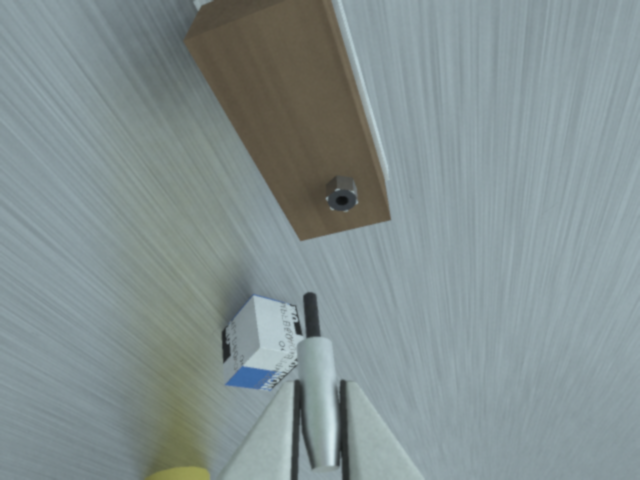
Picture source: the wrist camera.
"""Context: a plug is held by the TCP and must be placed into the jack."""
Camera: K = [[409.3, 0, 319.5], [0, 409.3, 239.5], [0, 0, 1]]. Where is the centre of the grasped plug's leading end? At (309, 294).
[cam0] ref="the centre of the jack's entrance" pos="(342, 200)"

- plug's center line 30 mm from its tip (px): (320, 417)
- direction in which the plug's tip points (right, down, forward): [-0.09, -0.75, 0.65]
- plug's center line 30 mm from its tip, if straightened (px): (307, 417)
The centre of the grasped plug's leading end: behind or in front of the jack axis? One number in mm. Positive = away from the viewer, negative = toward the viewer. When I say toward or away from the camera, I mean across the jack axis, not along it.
-0.4
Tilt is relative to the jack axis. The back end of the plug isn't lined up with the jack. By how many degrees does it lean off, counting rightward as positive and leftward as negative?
+5°
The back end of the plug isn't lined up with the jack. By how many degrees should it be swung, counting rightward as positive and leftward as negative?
-5°
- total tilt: 5°
